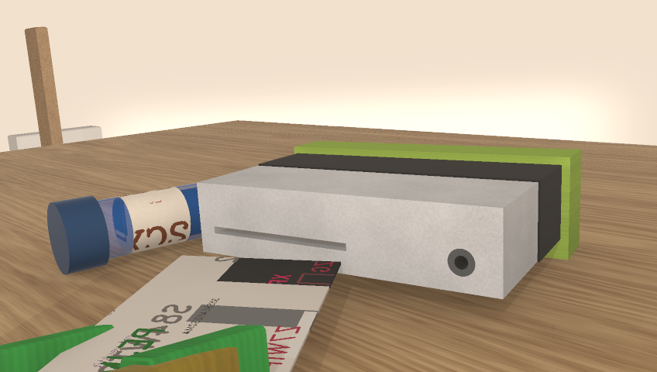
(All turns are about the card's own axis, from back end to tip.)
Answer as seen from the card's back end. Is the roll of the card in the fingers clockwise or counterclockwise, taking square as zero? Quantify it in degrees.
13° clockwise
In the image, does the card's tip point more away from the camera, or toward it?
away
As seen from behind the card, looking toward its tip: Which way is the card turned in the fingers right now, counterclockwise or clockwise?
clockwise
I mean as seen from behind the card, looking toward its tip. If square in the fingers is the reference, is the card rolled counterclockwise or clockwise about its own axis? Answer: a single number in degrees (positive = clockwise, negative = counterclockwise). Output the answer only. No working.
+13
